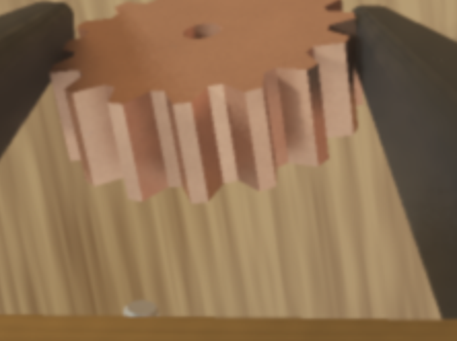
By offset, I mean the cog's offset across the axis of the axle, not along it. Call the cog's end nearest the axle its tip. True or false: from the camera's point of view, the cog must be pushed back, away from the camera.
False

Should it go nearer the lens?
Yes

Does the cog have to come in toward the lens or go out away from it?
in

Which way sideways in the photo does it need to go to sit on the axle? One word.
left

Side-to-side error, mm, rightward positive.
11 mm

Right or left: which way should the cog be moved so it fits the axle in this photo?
left

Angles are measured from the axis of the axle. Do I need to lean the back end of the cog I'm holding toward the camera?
No.

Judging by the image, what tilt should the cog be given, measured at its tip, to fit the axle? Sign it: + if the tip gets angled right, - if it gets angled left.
-12°
